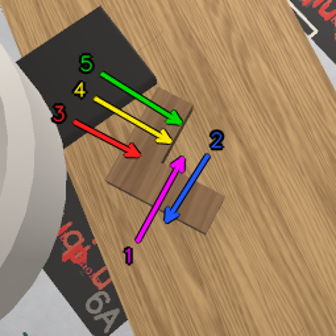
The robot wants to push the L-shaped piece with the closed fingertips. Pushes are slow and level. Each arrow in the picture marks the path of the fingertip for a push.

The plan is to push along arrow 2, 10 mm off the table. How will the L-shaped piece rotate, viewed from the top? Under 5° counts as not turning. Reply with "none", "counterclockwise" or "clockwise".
clockwise
